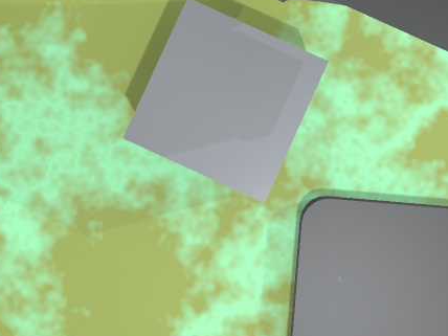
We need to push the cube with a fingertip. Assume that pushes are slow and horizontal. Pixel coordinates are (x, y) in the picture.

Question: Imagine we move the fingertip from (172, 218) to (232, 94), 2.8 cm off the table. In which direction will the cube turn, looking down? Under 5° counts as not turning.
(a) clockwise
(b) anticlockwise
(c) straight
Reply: c
